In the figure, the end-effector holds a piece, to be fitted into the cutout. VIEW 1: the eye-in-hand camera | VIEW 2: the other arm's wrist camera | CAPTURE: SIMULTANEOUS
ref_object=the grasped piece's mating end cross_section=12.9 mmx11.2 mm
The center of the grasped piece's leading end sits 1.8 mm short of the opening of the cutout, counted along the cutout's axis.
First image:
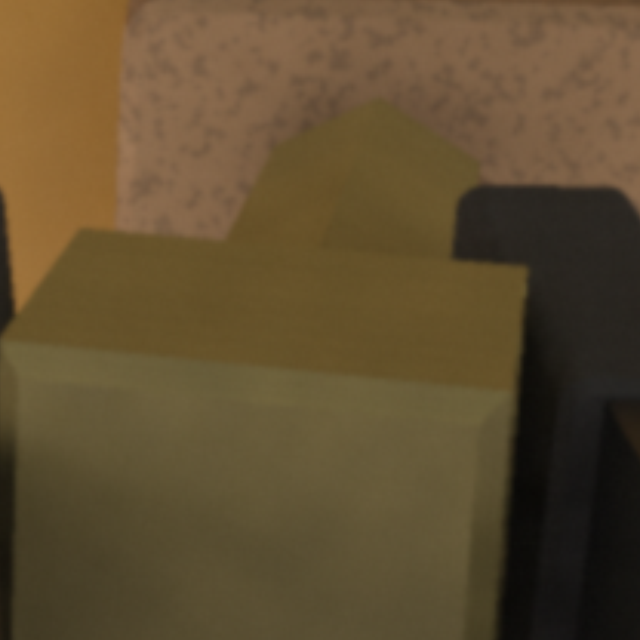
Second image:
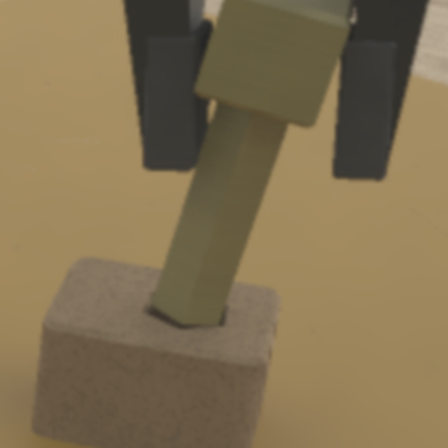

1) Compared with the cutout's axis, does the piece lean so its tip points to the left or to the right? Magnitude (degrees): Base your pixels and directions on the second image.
left, 8.7 degrees
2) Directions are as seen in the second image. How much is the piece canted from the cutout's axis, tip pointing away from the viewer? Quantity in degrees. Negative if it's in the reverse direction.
0.6
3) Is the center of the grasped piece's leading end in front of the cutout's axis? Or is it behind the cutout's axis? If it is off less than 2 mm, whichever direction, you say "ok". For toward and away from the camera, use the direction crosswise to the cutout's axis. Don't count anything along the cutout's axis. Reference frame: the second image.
in front
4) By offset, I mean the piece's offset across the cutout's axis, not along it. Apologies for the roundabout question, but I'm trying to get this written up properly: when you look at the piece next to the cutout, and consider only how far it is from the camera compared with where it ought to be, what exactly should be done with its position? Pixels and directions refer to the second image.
Move it farther from the camera
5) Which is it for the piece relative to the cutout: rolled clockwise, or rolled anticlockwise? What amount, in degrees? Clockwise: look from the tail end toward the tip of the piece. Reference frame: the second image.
0.0 degrees
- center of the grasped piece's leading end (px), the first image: [372, 210]
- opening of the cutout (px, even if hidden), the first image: [373, 247]
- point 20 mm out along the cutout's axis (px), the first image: [398, 366]
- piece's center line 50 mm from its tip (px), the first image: [247, 571]
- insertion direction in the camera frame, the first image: [0.12, -0.25, 0.96]
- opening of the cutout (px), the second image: [186, 309]
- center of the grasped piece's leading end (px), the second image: [187, 306]
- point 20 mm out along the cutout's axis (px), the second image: [204, 196]
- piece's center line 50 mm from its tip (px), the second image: [287, 12]
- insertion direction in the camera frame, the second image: [-0.05, 0.85, 0.52]
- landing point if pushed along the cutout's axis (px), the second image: [185, 316]
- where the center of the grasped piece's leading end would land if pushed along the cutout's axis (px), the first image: [370, 200]
